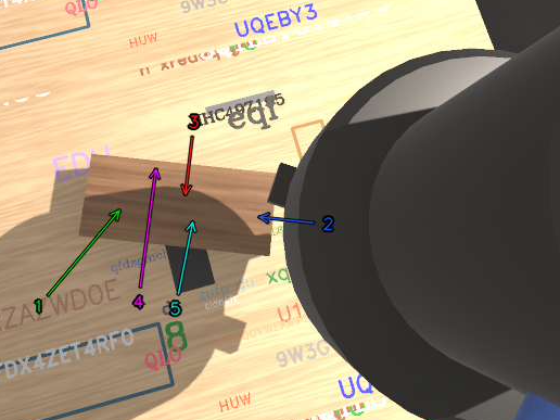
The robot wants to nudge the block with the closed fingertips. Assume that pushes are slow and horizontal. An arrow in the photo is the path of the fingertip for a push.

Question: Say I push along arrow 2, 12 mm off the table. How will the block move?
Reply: It slides along with almost no turn.
